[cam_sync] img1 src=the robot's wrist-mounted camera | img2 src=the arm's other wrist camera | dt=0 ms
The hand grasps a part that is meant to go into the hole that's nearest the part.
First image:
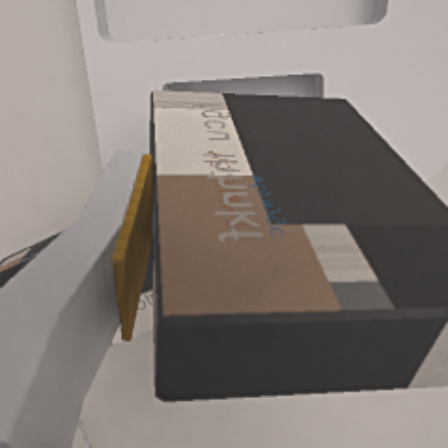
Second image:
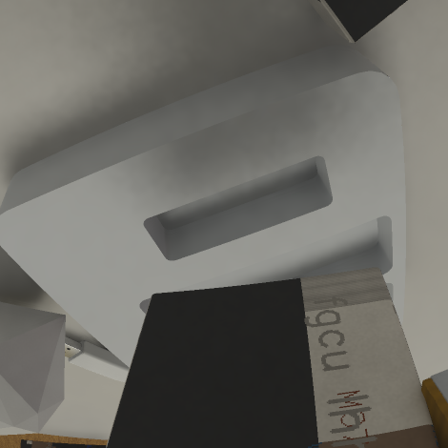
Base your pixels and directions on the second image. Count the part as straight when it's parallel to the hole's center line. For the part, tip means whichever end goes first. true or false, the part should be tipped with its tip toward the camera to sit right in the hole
true
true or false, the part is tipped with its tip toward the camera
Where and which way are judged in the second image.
false
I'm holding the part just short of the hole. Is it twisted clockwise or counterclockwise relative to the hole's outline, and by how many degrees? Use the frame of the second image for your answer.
Clockwise, 8 degrees.
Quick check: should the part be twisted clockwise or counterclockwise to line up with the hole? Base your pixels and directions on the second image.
counterclockwise
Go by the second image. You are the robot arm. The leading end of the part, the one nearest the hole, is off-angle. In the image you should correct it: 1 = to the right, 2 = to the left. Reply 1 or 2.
2
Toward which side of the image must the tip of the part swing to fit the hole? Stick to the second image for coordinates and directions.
Left
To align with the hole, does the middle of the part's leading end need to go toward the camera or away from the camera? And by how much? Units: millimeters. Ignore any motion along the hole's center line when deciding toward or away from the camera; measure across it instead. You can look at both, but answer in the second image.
Toward, 1 mm
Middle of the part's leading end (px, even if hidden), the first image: (247,125)
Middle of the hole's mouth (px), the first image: (242,107)
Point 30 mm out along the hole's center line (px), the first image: (246,123)
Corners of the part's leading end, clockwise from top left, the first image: (153,92), (344,100), (329,153), (152,149)
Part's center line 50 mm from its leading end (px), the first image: (292,229)
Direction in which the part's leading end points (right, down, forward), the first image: [-0.11, -0.58, 0.81]
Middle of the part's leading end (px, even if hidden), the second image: (268,309)
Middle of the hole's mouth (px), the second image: (241,212)
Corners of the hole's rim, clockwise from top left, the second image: (140,220), (323,153), (333,203), (168,262)
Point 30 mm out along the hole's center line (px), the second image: (261,285)
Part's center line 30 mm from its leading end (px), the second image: (269,406)
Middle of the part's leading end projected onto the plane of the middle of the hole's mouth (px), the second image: (241,214)
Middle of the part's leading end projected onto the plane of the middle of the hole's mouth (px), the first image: (242,105)
